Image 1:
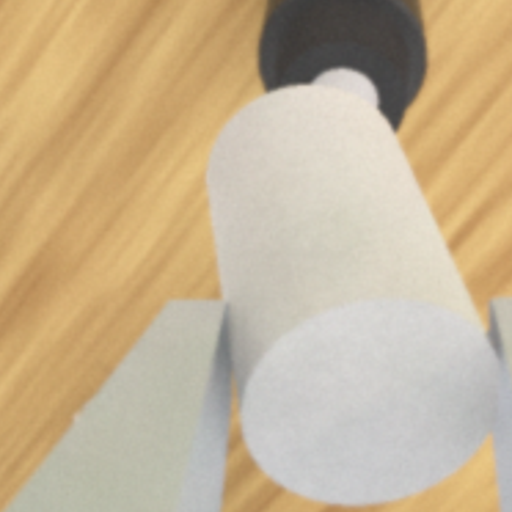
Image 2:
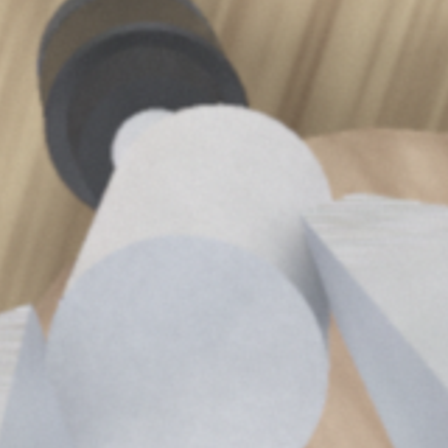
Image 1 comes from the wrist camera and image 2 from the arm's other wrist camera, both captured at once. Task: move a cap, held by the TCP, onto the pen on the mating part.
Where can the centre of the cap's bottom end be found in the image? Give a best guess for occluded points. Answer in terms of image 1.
(304, 173)
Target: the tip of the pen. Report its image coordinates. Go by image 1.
(341, 133)
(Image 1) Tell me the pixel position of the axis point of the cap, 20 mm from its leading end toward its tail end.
(337, 285)
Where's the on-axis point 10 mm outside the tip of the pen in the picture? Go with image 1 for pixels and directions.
(340, 176)
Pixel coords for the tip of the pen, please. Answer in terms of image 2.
(162, 172)
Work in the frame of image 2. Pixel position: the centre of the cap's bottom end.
(219, 213)
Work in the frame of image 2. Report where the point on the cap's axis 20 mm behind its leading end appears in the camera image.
(202, 290)
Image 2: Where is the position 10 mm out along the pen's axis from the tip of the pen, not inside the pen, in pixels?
(171, 199)
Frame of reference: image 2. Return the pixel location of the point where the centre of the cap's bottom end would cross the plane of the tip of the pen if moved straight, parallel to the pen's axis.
(204, 178)
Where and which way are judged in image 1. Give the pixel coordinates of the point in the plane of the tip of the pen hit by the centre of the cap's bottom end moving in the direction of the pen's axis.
(308, 118)
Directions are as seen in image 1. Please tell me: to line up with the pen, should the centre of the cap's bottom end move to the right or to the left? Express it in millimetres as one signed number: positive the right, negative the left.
3
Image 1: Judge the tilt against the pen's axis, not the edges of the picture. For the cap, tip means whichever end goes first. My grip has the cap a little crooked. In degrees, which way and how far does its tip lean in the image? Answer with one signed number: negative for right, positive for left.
10°
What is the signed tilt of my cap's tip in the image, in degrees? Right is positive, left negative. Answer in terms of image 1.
-10°
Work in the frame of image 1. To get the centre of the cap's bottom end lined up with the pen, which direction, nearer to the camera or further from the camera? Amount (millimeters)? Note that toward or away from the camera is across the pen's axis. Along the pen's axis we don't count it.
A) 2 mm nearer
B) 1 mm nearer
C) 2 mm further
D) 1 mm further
C
